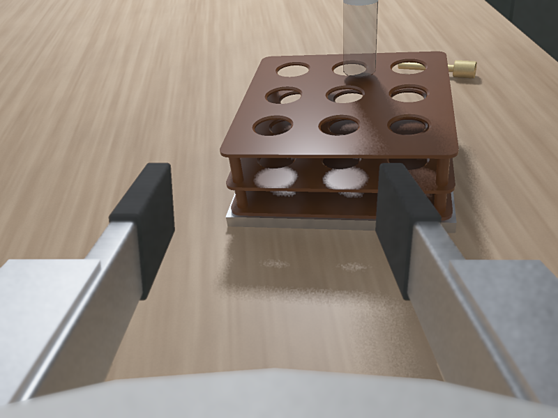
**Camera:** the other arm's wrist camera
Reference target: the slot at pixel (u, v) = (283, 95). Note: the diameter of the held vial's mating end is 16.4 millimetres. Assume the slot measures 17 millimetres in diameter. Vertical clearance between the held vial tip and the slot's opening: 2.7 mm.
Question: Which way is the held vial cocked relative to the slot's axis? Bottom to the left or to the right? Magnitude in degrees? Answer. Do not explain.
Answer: left, 2°
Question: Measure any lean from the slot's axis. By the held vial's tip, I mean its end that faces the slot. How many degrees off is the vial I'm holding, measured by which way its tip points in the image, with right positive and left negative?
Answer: -2°
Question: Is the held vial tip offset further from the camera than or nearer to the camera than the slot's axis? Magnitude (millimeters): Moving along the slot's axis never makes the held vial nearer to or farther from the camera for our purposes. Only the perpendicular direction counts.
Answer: further, 13.2 mm
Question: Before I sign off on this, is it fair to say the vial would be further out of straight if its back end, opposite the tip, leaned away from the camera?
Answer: Yes
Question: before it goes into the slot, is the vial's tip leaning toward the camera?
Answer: yes
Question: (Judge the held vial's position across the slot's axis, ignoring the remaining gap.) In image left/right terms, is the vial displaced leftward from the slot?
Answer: No
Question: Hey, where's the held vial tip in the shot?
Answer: (359, 72)
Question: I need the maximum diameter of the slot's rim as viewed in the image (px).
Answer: 34 px
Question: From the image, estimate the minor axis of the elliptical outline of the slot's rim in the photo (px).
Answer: 15 px
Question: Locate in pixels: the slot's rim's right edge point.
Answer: (300, 93)
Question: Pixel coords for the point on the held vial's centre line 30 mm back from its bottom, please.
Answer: (360, 11)
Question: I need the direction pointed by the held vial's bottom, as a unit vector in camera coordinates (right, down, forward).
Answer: [0.06, 0.83, 0.56]
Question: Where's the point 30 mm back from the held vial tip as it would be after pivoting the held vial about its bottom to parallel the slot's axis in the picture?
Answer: (358, 12)
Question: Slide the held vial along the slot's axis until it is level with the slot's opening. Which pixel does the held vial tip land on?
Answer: (359, 77)
